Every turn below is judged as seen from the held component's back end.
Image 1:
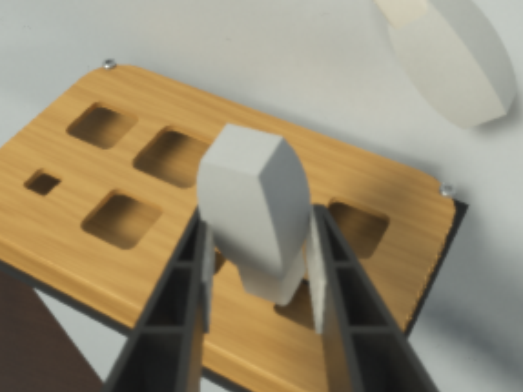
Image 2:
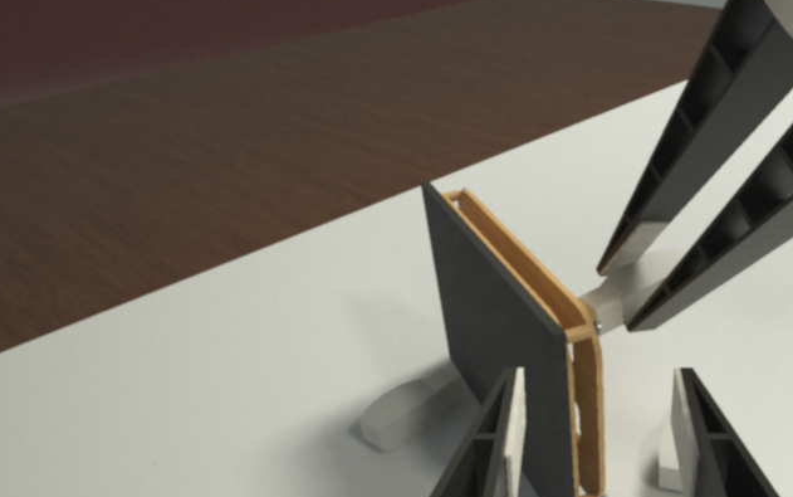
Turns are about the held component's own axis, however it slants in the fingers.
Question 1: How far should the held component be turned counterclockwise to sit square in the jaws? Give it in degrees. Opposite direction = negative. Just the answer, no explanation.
+28
